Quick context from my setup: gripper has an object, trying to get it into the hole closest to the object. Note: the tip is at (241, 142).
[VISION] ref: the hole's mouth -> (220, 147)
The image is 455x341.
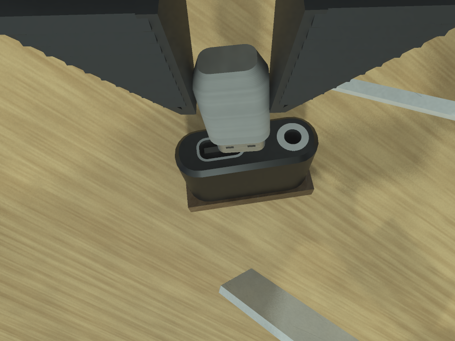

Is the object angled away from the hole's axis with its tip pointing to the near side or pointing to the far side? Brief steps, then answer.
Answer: Tip at (241, 142)
30 mm back along its center line: (231, 83)
If it were straight, that would be at (237, 86)
The difference has a component of 3.6 px to the far side
At about 3.18 px/mm, that's 3.6 / 3.18 = 1.1 mm
Its rear end leans asin(1.1 / 30) = 2° that way, so its tip points to the near side
Answer: Near side
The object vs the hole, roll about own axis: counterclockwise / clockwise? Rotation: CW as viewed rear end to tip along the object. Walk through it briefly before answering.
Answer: Across its tip, its midline runs from (218, 143) to (264, 140)
Matched to the hole, that would run from (218, 146) to (264, 138)
So it's rolled about 7° clockwise
Answer: Clockwise
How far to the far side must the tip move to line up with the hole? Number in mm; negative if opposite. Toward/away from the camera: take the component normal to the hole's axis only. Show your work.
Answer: Tip at (241, 142), hole at (220, 147)
Gap along the axis ≈ 12.5 mm
Pushed straight in, it lands at (242, 157)
Its miss has a component of 13.3 px to the near side
Scale that way ≈ 2.36 px/mm
Offset = 13.3 / 2.36 = 5.6 mm
Answer: 5.6
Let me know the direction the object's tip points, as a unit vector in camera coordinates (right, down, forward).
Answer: [0.12, 0.42, 0.90]
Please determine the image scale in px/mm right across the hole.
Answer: 2.6
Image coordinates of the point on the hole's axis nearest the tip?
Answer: (217, 131)
